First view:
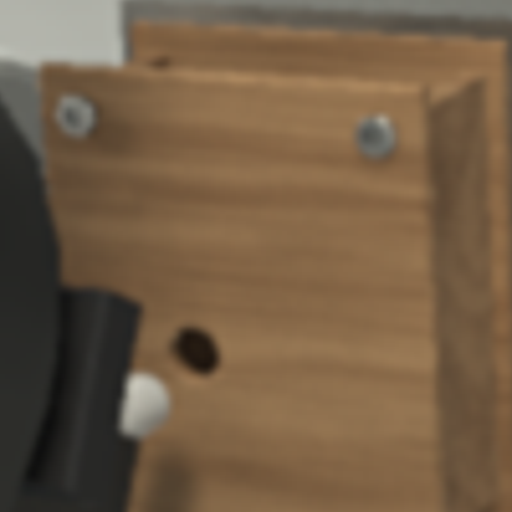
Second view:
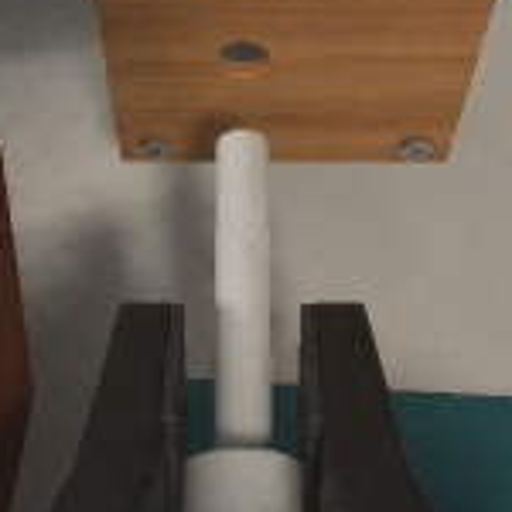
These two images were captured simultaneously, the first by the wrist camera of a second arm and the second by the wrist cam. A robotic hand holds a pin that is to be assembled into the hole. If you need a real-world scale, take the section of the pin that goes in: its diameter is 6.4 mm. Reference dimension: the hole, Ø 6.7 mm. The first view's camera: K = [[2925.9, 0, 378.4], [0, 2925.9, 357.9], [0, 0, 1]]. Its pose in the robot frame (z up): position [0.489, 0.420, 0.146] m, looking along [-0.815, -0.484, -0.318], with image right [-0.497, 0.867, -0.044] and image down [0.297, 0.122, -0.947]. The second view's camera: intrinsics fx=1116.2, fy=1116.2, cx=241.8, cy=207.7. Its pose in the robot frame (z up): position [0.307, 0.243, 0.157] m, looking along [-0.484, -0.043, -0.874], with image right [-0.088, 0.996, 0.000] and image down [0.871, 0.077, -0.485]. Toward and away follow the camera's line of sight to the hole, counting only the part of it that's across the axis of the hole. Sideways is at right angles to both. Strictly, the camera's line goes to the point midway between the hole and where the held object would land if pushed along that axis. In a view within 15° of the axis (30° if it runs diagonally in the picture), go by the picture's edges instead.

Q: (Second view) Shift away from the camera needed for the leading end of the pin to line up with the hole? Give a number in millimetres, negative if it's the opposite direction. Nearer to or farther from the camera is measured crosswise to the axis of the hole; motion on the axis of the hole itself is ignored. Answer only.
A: -2

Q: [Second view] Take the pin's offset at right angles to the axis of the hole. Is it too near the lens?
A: No

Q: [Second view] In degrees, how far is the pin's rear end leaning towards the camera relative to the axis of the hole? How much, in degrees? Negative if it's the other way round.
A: 1
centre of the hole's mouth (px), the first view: [193, 354]
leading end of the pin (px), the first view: [146, 401]
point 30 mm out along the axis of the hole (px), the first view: [62, 439]
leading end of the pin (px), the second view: [242, 142]
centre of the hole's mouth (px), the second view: [242, 59]
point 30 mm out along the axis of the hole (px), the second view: [242, 266]
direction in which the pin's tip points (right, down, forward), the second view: [0.00, -0.87, 0.50]
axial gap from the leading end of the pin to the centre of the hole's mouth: 11 mm
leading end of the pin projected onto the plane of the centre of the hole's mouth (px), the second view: [242, 68]
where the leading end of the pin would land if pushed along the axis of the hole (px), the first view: [194, 370]

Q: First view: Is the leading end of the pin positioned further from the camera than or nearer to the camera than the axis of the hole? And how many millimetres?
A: further, 1 mm

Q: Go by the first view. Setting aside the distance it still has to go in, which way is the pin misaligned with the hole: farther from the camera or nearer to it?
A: Farther
